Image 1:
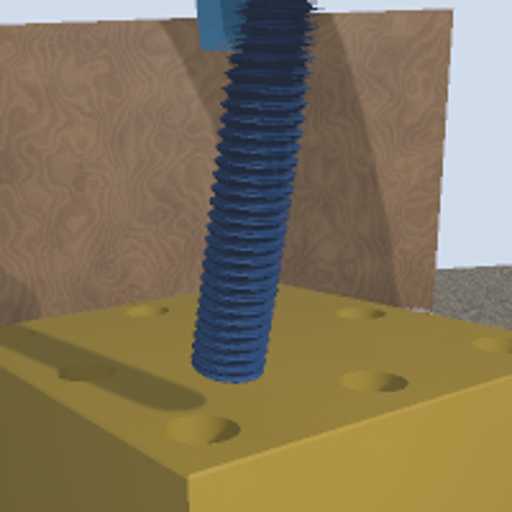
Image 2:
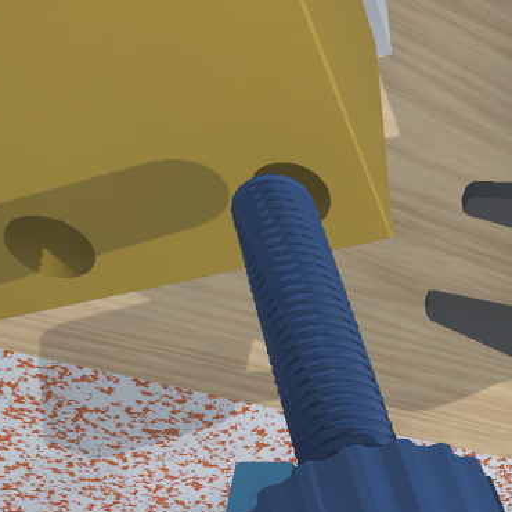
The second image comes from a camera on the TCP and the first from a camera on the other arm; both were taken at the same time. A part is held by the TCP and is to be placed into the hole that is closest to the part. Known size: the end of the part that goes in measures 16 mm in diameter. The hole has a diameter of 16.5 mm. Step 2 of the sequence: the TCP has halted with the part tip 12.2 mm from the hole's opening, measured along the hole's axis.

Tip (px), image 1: (227,367)
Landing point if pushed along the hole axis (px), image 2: (273,167)
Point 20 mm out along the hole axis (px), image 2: (289,265)
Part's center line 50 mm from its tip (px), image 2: (331,397)
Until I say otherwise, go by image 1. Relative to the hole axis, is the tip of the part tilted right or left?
Left
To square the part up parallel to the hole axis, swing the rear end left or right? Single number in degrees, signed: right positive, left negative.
-7
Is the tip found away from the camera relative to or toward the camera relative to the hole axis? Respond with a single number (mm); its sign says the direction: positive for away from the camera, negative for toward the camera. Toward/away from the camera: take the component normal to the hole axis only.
4.5
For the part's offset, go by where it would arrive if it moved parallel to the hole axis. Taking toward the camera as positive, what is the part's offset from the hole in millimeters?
-4.5 mm
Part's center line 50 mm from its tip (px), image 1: (261,123)
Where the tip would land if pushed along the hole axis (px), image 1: (227,421)
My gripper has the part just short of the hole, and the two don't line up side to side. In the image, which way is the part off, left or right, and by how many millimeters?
Right, 5.7 mm
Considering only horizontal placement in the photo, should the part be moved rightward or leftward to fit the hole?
It should be moved leftward.
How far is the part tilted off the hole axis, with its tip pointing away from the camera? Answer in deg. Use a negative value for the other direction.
9
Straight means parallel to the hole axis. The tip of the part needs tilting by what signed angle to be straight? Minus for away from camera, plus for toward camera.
+9°
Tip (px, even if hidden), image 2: (273,209)
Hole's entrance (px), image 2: (289,197)
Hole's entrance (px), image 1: (201,429)
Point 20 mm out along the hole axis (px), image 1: (199,337)
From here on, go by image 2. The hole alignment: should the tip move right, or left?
Right
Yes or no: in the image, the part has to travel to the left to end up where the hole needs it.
No
